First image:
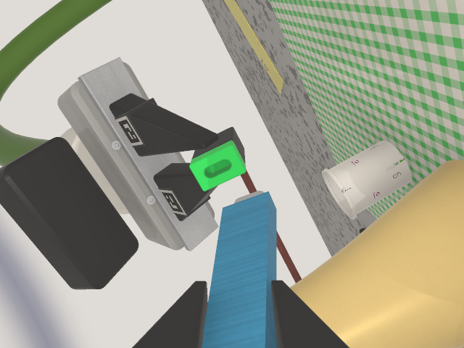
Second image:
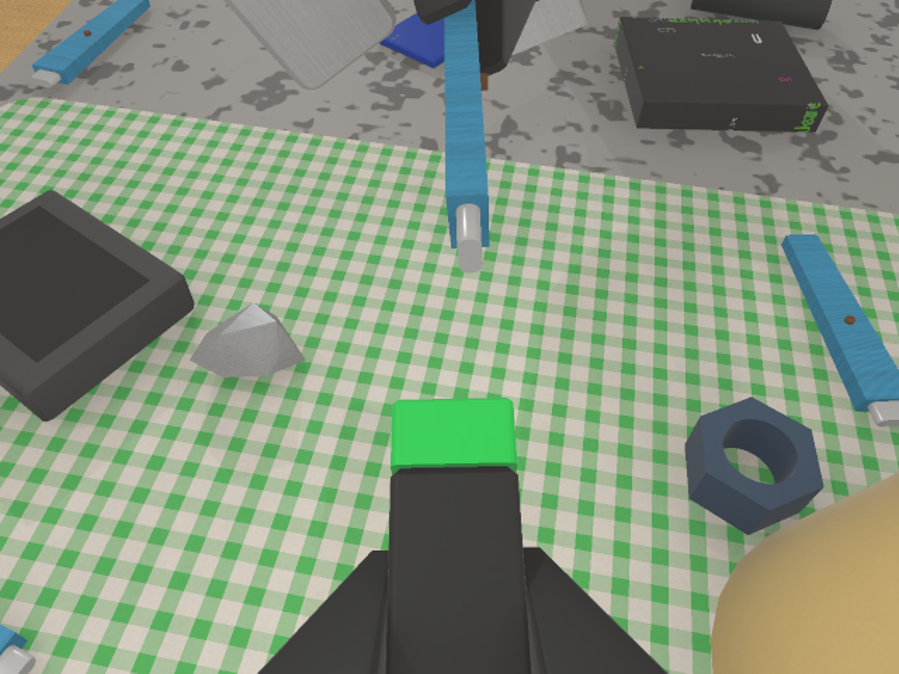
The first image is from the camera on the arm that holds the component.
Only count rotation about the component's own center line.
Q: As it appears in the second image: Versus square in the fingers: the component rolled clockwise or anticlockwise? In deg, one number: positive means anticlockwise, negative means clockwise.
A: -22.9
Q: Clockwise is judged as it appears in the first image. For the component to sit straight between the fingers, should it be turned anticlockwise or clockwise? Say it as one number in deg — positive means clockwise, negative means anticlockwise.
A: 22.9
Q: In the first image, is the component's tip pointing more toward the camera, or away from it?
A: away
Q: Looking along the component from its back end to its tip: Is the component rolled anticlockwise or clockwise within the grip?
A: anticlockwise
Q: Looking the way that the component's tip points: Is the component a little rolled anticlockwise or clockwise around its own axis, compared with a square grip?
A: anticlockwise
